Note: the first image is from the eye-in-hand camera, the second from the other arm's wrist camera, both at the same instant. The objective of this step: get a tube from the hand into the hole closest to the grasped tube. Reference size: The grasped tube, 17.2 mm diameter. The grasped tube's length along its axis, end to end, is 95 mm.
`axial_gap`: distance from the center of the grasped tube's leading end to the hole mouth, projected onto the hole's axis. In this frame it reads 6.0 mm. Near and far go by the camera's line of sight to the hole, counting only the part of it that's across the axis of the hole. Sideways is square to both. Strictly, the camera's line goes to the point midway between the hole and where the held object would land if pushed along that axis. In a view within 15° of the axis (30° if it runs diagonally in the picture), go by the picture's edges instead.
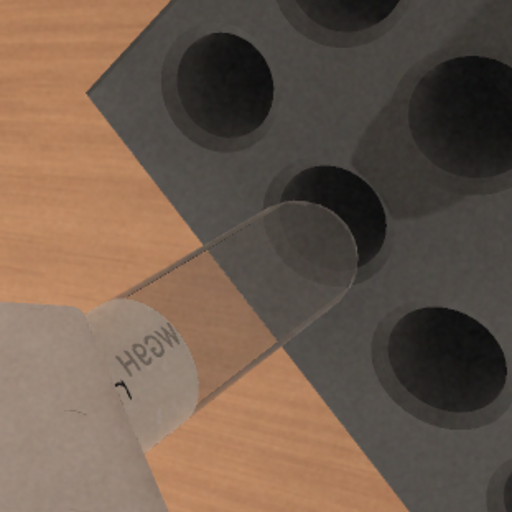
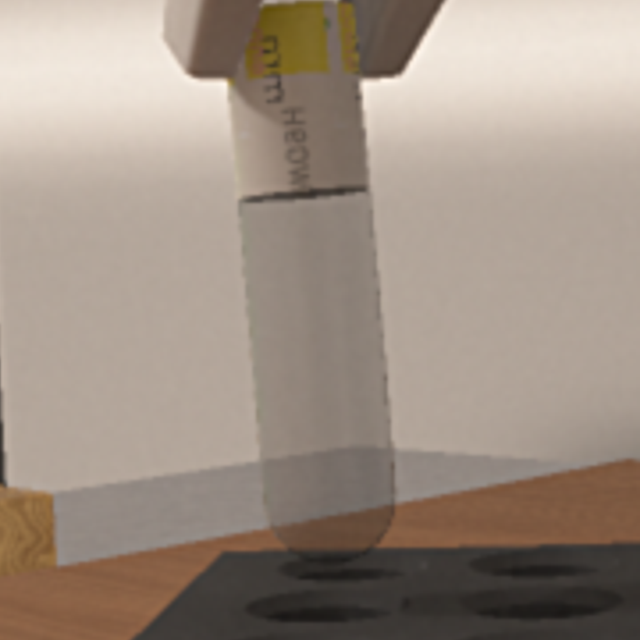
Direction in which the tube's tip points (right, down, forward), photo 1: [0.68, -0.29, 0.68]
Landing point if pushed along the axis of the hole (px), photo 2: (336, 608)
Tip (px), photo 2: (334, 562)
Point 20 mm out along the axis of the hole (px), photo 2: (321, 453)
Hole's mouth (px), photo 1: (326, 222)
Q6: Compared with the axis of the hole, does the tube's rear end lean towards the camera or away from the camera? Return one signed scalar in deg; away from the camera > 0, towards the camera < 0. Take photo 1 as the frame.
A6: 3
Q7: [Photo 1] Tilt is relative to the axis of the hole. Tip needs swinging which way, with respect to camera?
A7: Away from the camera.
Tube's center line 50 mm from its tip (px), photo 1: (126, 373)
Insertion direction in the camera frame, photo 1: [0.63, -0.30, 0.72]
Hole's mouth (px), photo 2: (327, 605)
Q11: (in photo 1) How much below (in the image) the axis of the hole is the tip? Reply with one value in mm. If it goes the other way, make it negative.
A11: 1.9
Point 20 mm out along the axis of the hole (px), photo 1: (269, 267)
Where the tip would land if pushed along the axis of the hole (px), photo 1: (339, 227)
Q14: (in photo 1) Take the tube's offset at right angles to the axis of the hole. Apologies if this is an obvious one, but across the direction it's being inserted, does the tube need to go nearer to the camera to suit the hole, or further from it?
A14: further
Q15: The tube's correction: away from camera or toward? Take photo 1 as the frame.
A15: Away from the camera.
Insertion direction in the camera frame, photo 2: [0.05, 1.00, 0.08]
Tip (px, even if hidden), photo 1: (324, 240)
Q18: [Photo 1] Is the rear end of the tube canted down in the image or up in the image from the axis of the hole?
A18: Up
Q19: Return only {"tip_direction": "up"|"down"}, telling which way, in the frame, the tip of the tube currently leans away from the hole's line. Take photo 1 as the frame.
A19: {"tip_direction": "down"}
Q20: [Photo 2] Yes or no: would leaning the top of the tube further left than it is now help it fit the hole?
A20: no
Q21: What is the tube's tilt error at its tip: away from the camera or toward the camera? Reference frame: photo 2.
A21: The tip is off by 3° toward the camera.
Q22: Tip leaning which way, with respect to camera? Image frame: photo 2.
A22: Toward the camera.
